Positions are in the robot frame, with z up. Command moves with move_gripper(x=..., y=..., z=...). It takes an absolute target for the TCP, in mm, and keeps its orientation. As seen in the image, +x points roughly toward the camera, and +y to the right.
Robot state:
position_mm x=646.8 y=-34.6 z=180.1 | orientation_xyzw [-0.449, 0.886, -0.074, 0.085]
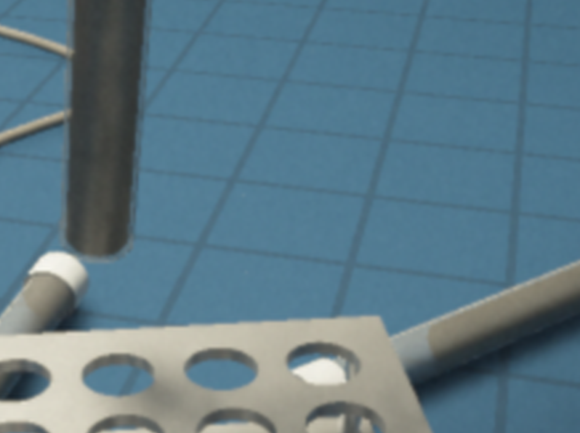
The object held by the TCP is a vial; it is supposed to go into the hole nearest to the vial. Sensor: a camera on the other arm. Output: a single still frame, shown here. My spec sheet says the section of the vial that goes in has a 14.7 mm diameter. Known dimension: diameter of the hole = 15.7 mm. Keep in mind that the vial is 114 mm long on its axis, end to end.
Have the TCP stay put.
move_gripper(x=646.8, y=-34.6, z=180.1)

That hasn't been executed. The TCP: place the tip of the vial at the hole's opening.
move_gripper(x=653.7, y=-31.6, z=153.0)
